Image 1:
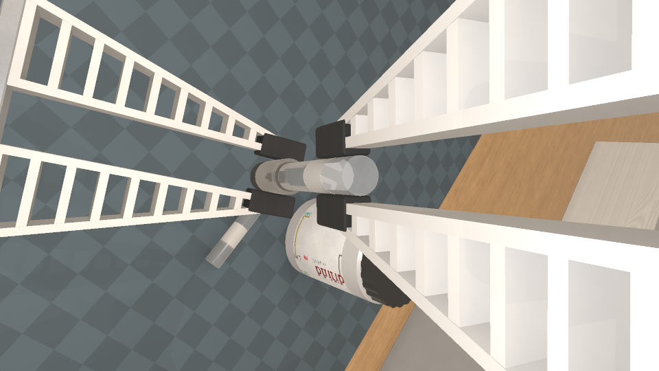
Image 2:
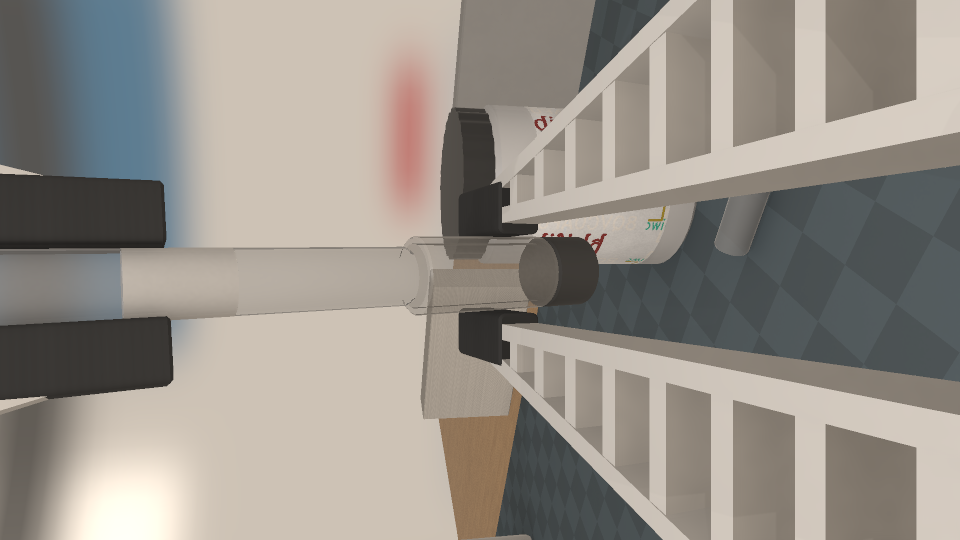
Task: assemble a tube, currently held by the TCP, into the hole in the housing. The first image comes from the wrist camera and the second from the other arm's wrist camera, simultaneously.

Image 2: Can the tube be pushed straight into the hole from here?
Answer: Yes. It's lined up and straight, so slide it straight in.
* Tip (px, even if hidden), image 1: (290, 176)
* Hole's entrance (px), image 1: (289, 176)
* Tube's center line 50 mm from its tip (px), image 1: (339, 175)
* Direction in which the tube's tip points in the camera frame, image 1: [-0.39, -0.02, 0.92]
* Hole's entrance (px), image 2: (413, 276)
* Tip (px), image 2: (407, 276)
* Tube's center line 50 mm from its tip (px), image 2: (108, 286)
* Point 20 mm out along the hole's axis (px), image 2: (312, 279)
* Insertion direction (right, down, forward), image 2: [0.85, -0.03, 0.52]
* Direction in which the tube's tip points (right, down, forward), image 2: [0.85, -0.03, 0.52]
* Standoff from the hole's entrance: 1.2 mm
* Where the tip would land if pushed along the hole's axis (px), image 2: (413, 276)
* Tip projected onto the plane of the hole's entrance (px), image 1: (289, 176)
